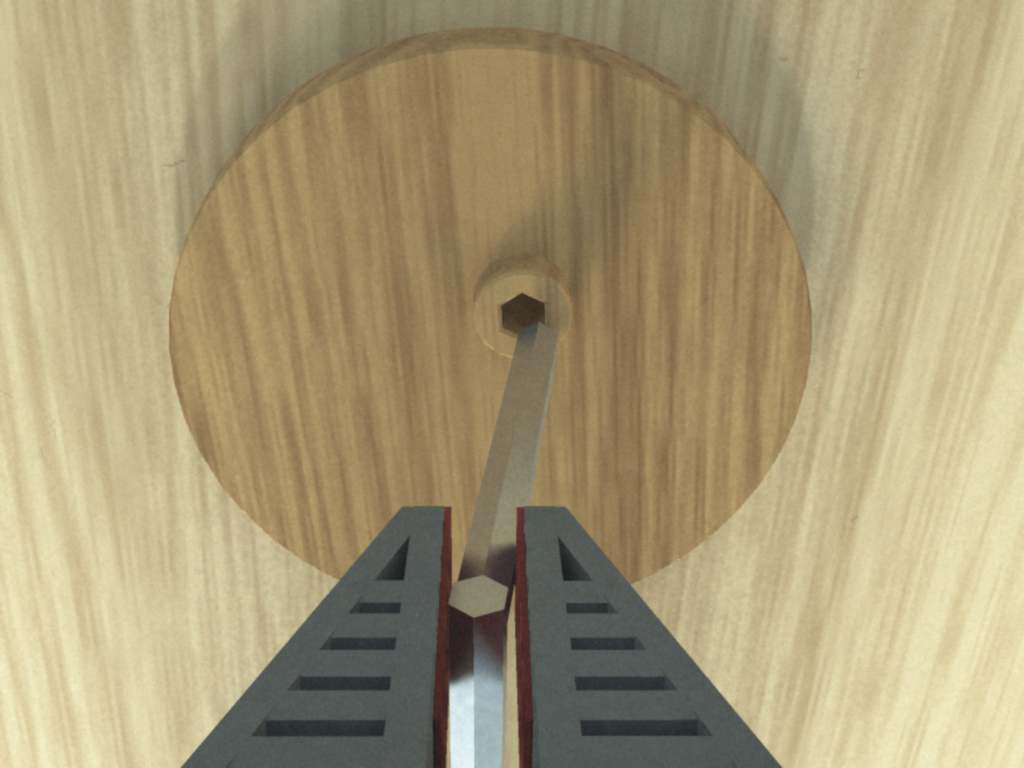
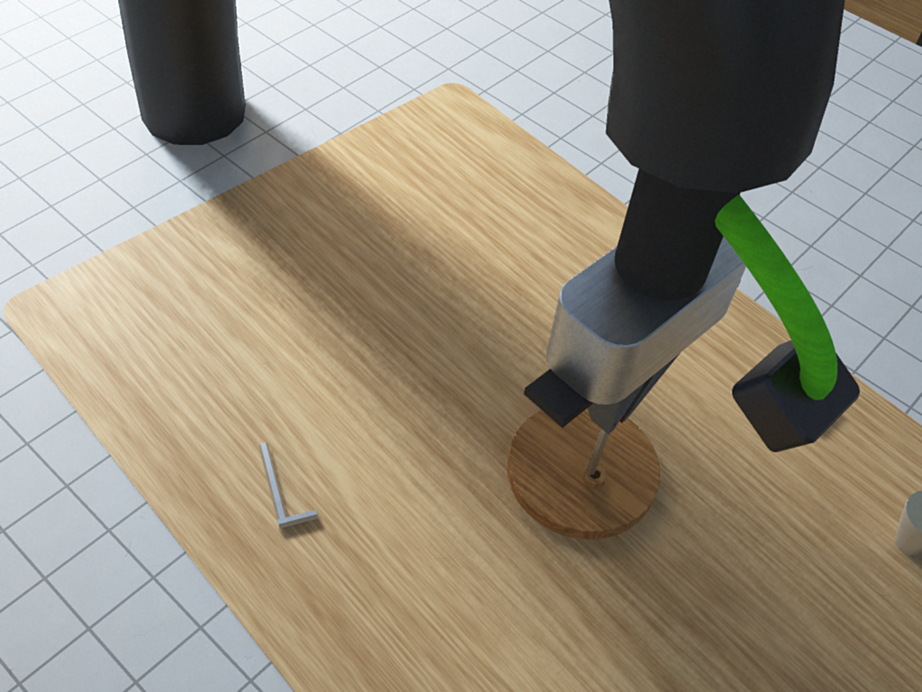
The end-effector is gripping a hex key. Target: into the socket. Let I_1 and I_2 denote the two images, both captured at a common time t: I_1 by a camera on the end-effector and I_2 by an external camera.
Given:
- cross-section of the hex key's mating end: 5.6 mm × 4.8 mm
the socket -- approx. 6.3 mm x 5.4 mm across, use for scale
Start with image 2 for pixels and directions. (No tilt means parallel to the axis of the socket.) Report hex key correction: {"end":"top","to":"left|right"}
{"end":"top","to":"left"}

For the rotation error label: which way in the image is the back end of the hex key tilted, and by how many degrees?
Right, 3°

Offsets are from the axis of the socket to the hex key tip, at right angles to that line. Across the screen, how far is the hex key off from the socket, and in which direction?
3 mm to the left

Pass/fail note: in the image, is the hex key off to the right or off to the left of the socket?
Off to the left

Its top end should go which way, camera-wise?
Toward the camera.

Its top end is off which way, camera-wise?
Away from the camera.

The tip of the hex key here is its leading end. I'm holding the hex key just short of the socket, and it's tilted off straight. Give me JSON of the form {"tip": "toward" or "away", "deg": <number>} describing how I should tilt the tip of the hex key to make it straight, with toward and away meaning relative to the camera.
{"tip": "away", "deg": 8}

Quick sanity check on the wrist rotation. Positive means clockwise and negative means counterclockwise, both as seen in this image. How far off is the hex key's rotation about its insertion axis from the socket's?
4°
